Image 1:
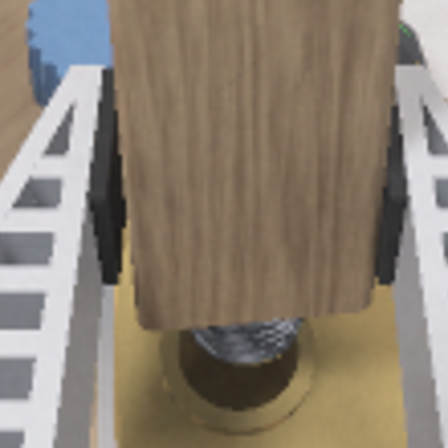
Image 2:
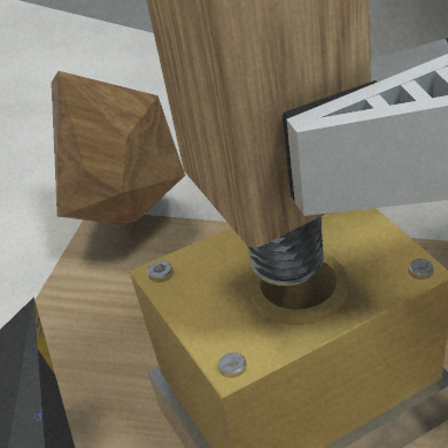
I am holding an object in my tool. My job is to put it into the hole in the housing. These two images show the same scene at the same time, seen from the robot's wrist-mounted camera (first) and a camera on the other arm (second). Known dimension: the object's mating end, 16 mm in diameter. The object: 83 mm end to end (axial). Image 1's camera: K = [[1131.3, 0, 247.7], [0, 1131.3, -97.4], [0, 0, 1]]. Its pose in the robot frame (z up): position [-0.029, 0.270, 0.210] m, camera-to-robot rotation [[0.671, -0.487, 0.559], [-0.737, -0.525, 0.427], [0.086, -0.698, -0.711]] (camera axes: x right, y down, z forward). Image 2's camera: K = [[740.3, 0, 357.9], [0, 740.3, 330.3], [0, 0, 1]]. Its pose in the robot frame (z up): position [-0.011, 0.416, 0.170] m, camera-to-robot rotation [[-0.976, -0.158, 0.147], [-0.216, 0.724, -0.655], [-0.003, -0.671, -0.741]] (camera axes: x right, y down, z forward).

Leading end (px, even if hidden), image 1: (245, 310)
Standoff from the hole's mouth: 7 mm
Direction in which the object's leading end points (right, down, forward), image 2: [0.00, 0.59, 0.80]
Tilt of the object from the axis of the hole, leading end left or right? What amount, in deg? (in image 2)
Right, 0.8°
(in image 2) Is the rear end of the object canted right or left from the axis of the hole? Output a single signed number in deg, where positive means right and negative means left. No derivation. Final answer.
-0.8
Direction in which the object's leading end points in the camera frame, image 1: [0.00, 0.74, 0.68]
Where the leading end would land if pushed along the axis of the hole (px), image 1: (241, 333)
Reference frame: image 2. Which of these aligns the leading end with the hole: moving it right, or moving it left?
Right
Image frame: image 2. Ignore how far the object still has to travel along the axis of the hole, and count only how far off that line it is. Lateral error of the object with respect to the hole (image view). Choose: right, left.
Left
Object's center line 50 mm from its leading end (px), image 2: (261, 46)
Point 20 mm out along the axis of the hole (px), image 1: (250, 280)
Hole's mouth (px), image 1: (238, 347)
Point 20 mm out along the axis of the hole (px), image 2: (292, 209)
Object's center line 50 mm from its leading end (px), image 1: (245, 74)
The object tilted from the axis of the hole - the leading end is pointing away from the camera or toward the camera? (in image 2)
Away
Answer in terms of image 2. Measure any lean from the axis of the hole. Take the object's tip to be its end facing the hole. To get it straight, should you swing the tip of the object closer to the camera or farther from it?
closer
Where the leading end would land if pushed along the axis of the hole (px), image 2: (289, 283)
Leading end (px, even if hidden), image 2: (287, 259)
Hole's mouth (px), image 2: (298, 281)
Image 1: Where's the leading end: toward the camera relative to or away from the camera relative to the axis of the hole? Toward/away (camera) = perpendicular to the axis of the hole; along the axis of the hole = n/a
Away
